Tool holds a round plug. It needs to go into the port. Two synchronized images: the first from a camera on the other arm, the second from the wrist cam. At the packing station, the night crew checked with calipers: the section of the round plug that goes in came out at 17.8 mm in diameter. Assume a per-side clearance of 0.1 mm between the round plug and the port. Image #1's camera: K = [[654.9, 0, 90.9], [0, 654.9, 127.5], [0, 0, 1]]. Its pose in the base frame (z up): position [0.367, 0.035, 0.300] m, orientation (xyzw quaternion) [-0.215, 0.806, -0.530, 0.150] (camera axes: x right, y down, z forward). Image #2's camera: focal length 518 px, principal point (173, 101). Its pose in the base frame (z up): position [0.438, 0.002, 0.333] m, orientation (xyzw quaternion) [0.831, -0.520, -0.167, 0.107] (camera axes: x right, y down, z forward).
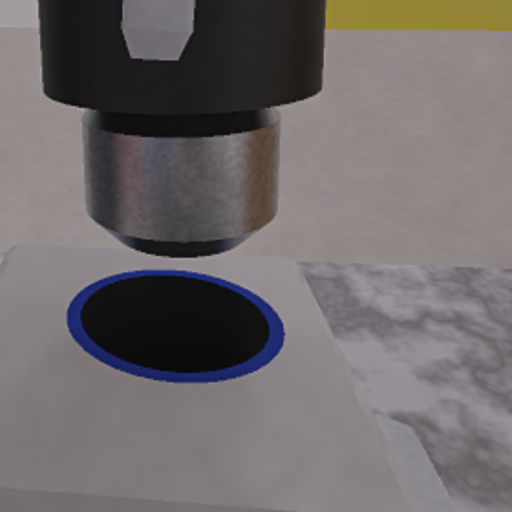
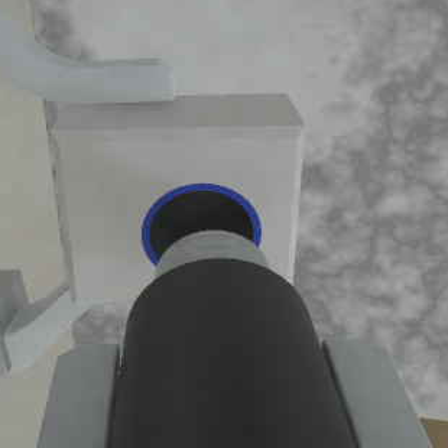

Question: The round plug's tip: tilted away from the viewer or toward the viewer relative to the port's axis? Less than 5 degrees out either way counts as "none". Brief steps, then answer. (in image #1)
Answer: If it were straight, the round plug would be seen about 68° from end-on
It's seen about 67° from end-on
Its tail end leans 68 - 67 = 1° toward the viewer, so its tip points away from the viewer
Final answer: none
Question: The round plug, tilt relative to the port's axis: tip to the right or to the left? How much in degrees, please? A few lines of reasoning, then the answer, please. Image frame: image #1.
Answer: Tip at (180, 229)
10 mm back along its center line: (179, 127)
If it were straight, that would be at (185, 127)
The difference has a component of 6.1 px to the left
At about 11.06 px/mm, that's 6.1 / 11.06 = 0.6 mm
Its tail end leans asin(0.6 / 10) = 3° that way, so its tip points to the right
Final answer: right, 3 degrees
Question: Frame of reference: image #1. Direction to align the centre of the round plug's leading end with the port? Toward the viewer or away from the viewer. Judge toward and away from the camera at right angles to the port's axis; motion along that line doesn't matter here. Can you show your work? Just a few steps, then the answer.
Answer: Image #1: tip at (180, 229), port at (173, 317)
Image #2: tip at (211, 270), port at (201, 235)
Let g be the gap along the axis, d the offset away from image #1's camera, and s the offset to the right in image #1
s ≈ 0.2 mm
In image #1 it looks 8.1 mm out along the axis: 0.87 g + 0.49 d = 8.1
In image #2 it looks 1.2 mm across the axis (right is positive): 0.99 d - 0.13 s = 1.2
Solving: g = 8.6 mm, d = 1.2 mm
Final answer: toward
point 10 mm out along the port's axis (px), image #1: (178, 220)
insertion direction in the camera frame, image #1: [-0.02, 0.97, 0.24]
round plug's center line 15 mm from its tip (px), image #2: (219, 343)
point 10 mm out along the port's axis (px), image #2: (204, 275)
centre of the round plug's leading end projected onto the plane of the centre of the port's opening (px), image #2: (208, 236)
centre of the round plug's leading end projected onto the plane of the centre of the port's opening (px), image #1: (175, 311)
